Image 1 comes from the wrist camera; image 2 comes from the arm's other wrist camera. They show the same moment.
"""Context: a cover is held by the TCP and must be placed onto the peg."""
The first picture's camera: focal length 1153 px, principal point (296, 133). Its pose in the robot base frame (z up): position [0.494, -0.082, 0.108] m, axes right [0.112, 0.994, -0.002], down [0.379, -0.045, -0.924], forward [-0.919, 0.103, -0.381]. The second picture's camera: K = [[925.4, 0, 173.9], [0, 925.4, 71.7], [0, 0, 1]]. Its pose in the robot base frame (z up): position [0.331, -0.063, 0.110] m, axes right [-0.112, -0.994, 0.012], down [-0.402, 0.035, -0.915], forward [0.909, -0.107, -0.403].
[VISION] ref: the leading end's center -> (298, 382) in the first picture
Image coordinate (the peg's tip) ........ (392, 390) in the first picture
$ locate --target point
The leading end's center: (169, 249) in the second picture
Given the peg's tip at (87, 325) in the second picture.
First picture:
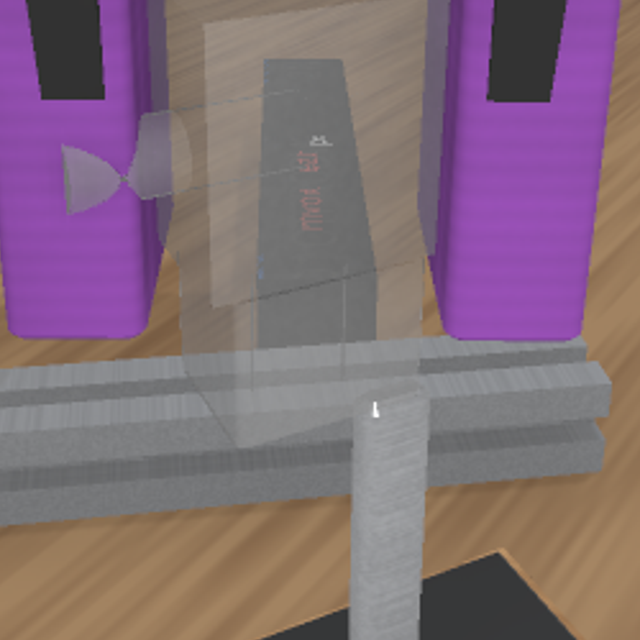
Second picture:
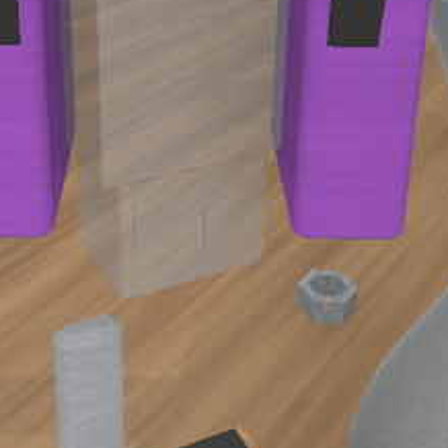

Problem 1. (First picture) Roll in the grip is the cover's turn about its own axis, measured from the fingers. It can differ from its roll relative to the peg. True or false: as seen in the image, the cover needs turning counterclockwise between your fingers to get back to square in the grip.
False
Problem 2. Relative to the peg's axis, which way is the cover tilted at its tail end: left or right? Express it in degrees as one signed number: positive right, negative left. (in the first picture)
0
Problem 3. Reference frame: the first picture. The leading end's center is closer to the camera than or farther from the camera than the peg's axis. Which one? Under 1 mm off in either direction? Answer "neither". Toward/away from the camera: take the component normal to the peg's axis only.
Closer
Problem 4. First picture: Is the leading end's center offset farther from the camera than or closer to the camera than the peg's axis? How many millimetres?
Closer, 7 mm
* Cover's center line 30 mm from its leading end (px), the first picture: (300, 40)
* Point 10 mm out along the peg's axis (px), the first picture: (395, 294)
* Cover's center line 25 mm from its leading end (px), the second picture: (170, 32)
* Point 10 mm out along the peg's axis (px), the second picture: (85, 244)
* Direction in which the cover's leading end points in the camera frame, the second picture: [0.00, 0.92, 0.39]
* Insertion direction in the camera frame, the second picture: [-0.01, 0.92, 0.40]
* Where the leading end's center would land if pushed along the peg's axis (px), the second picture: (169, 289)
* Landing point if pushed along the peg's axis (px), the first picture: (298, 433)
